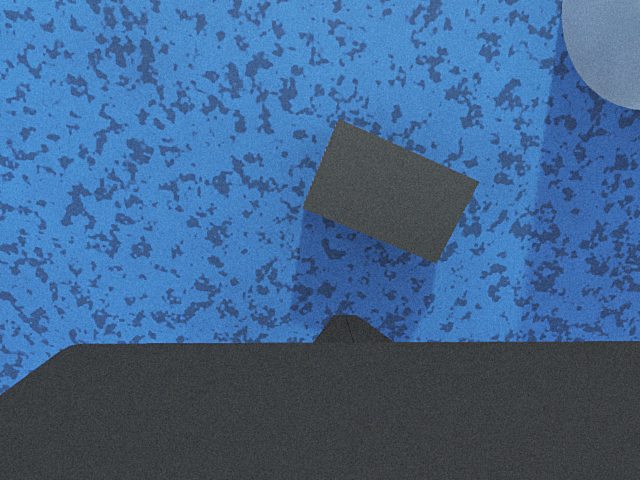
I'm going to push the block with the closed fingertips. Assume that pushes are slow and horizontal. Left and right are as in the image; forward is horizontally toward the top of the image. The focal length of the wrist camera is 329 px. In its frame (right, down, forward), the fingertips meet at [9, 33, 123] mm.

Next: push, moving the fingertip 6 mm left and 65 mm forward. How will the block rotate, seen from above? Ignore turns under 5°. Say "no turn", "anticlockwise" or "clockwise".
clockwise

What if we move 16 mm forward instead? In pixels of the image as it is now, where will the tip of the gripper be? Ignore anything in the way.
[344, 289]
